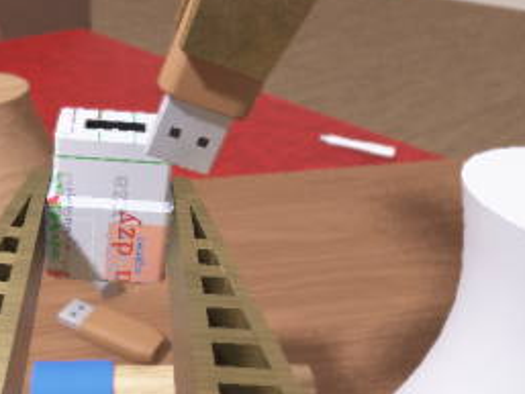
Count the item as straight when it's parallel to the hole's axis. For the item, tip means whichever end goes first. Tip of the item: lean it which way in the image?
Right
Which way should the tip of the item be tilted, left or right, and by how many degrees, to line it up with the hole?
Right, 16 degrees
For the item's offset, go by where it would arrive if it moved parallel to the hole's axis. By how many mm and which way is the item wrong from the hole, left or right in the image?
12.4 mm right
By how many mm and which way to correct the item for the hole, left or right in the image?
12.4 mm left
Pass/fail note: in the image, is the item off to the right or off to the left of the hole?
Off to the right
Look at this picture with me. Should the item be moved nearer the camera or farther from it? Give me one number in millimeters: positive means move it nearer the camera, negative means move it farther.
-18.1 mm
